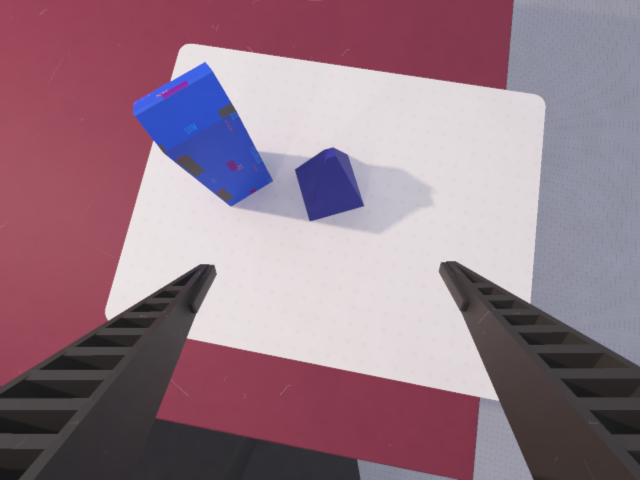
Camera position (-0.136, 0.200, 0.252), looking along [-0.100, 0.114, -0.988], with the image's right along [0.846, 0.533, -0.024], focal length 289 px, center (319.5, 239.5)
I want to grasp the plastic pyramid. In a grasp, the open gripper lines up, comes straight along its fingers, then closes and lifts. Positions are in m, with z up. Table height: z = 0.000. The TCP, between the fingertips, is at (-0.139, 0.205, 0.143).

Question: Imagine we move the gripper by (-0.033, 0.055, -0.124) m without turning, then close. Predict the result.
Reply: It slips out as the fingers close.
